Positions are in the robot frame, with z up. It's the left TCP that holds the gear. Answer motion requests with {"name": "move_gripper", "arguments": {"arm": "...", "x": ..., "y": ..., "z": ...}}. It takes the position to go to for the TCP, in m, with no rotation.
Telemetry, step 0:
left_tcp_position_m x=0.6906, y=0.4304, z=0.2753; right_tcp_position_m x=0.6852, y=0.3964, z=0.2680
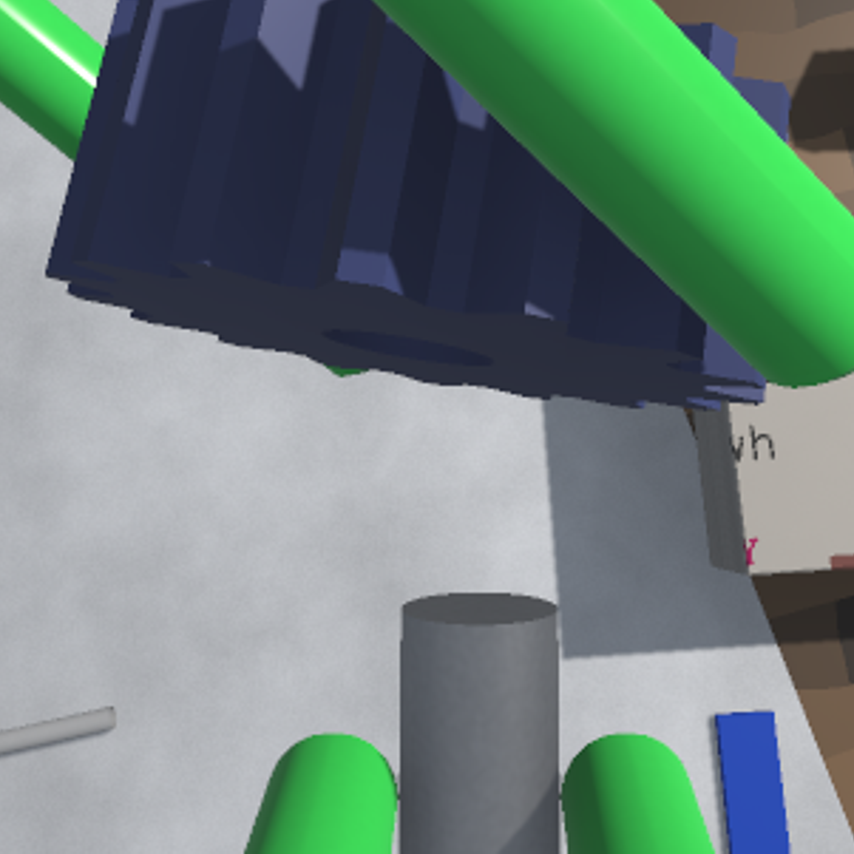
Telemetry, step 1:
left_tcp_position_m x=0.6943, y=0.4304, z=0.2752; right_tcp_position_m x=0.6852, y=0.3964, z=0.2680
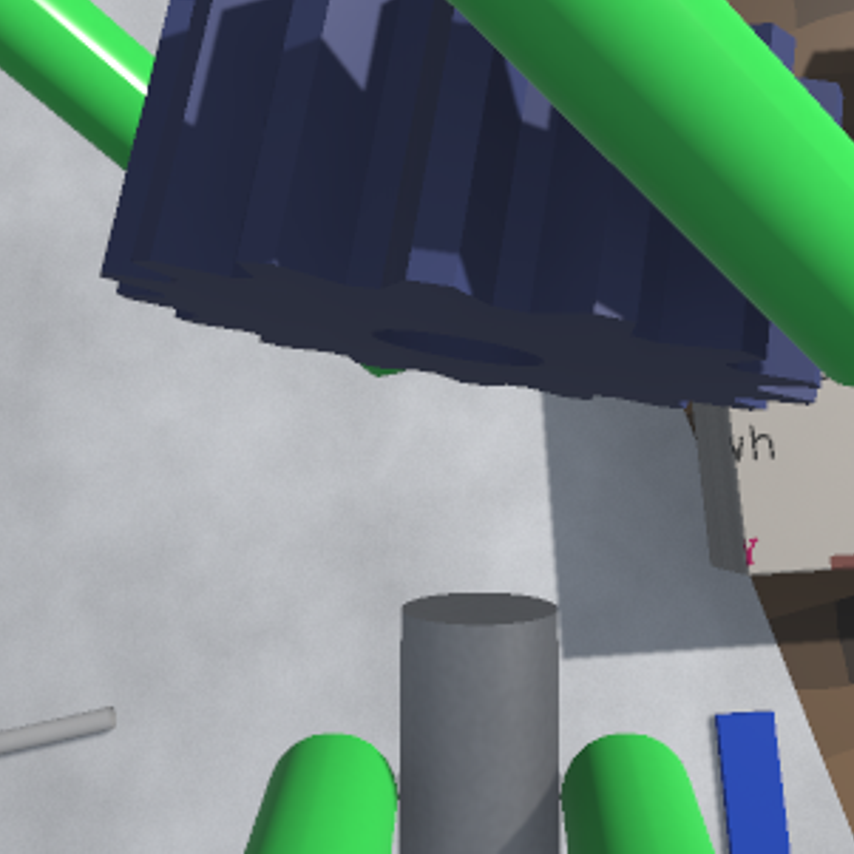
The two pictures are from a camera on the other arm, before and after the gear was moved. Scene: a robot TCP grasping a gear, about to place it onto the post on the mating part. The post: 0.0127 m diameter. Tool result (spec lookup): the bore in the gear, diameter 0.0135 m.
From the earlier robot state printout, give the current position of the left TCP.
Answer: x=0.6943, y=0.4304, z=0.2752
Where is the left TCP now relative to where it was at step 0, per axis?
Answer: x=0.0037, y=0.0000, z=-0.0001
